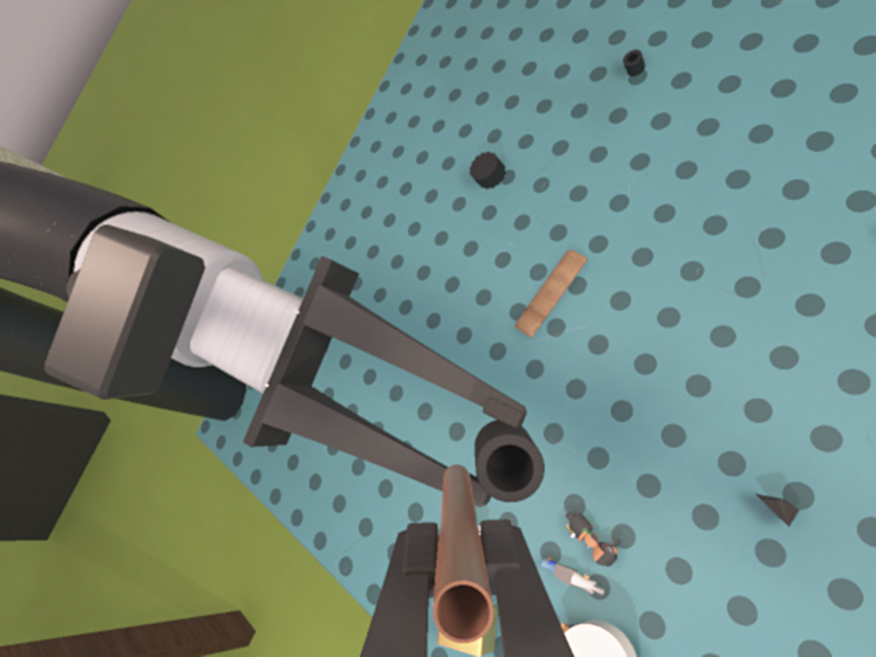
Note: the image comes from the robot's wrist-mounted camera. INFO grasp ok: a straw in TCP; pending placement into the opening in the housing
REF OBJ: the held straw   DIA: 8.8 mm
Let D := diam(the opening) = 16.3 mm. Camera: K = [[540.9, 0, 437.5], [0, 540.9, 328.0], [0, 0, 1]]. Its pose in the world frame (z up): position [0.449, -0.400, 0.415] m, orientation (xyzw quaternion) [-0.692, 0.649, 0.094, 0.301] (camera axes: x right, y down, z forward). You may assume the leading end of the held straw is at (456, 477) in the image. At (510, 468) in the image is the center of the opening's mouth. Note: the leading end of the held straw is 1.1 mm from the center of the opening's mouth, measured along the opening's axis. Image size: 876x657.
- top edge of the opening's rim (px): (510, 444)
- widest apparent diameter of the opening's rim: 48 px
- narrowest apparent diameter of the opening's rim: 47 px
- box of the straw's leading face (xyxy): [443, 464, 469, 490]
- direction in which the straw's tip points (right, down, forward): [0.03, 0.09, 1.00]
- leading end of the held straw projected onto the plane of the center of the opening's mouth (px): (456, 476)
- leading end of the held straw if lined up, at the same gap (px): (510, 469)
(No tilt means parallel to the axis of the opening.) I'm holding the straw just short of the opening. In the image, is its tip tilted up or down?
Down
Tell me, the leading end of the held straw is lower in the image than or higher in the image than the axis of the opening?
lower
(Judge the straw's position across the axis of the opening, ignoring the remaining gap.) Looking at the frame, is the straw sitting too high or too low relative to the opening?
Too low
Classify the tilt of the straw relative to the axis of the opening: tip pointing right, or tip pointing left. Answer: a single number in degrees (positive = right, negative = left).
-2
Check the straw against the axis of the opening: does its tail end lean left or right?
right
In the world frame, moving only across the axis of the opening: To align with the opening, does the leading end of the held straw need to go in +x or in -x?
+x
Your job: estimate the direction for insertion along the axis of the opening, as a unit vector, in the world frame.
[0.25, 0.49, -0.83]
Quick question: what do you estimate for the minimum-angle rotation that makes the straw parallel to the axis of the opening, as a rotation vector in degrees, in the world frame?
[-1, -4, -2]
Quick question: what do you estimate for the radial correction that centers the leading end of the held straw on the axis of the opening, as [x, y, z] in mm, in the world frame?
[5.2, -15.8, -7.8]
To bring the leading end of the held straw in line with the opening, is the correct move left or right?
right
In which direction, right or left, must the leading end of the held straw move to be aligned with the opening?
right
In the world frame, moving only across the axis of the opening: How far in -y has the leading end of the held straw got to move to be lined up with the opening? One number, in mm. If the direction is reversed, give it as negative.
15.8
